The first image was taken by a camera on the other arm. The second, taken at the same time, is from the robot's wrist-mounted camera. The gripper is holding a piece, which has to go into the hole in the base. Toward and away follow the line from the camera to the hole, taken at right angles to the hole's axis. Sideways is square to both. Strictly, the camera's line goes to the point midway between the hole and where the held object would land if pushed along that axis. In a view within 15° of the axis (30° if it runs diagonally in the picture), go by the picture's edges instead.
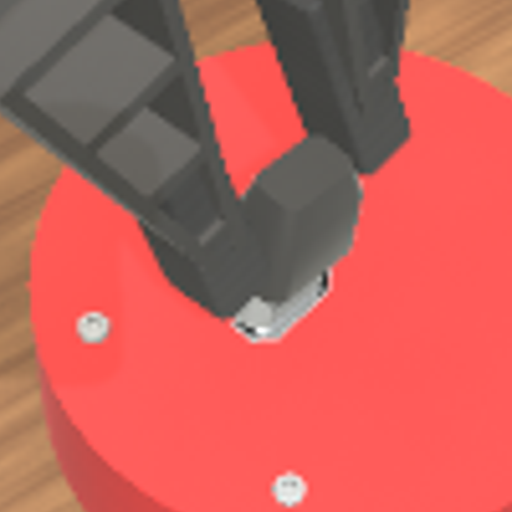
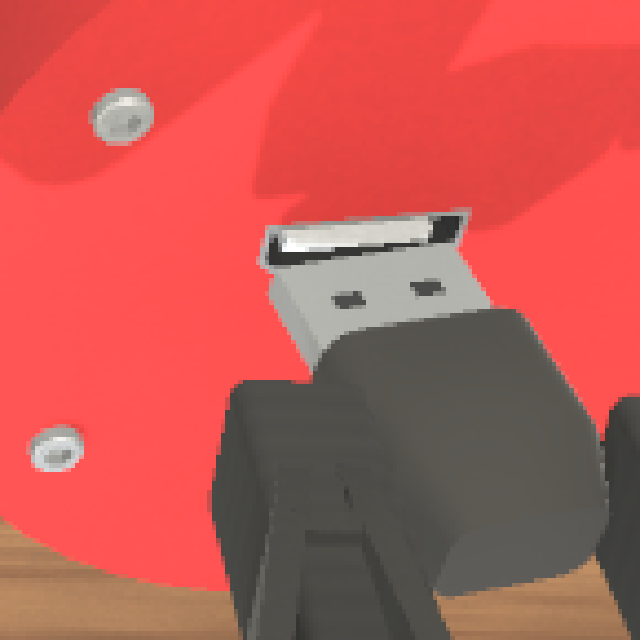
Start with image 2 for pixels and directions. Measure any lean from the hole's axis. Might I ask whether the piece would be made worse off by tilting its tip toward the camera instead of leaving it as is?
Yes
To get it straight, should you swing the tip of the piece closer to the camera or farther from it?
farther
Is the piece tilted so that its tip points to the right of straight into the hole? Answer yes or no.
no
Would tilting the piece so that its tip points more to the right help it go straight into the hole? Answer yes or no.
yes
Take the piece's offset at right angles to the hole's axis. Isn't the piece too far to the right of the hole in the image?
No
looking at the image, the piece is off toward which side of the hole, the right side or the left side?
the left side
